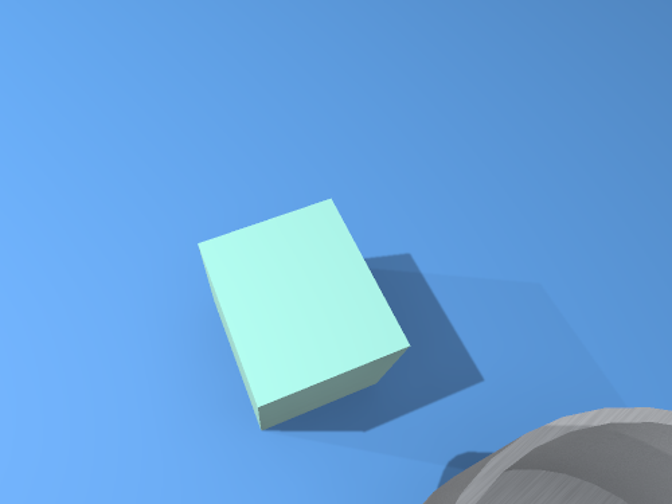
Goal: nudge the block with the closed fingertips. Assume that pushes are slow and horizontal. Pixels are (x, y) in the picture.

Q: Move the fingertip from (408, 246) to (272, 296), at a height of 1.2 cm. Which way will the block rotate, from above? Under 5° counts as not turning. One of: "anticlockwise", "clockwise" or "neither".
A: anticlockwise
